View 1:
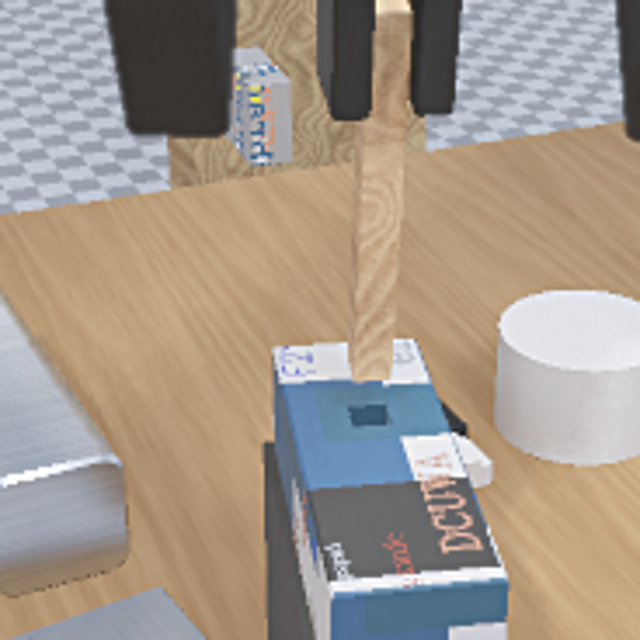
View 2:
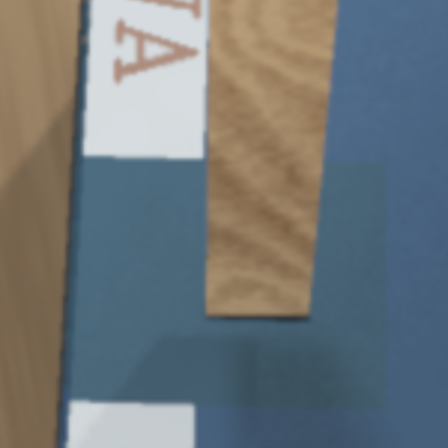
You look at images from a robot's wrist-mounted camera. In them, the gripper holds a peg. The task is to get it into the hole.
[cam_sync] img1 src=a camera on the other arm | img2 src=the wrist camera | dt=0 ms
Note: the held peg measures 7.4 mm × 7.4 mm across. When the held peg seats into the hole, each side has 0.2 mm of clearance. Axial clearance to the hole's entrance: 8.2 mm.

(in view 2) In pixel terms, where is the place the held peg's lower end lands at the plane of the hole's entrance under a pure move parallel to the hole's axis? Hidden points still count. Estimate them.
(255, 308)
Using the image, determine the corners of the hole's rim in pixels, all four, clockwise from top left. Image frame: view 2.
(210, 222), (310, 225), (308, 320), (207, 317)
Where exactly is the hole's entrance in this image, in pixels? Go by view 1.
(369, 414)
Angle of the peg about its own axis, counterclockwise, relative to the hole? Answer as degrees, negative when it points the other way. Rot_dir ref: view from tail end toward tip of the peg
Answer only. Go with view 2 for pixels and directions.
1
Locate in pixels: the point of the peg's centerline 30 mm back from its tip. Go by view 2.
(268, 48)
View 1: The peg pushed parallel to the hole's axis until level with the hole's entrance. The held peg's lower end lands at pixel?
(368, 406)
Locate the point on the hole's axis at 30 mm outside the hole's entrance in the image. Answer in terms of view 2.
(269, 116)
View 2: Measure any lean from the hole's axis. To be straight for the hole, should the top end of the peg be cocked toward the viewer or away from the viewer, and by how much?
Toward the viewer, 8°
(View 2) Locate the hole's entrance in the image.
(259, 271)
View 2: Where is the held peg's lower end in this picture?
(257, 272)
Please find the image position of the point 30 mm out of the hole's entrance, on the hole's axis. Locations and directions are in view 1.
(372, 277)
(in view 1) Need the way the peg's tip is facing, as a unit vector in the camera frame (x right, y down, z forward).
[-0.04, 0.78, 0.63]
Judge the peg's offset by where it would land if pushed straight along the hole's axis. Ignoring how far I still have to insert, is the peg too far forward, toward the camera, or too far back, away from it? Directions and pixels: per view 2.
It's too far forward.
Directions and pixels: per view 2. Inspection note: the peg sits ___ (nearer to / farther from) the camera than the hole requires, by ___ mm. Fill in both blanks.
Nearer to, 3.0 mm
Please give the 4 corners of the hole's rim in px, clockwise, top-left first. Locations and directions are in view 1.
(347, 406), (386, 403), (392, 423), (353, 426)
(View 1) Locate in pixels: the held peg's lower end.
(369, 370)
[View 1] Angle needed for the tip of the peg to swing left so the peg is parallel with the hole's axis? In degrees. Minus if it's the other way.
-1
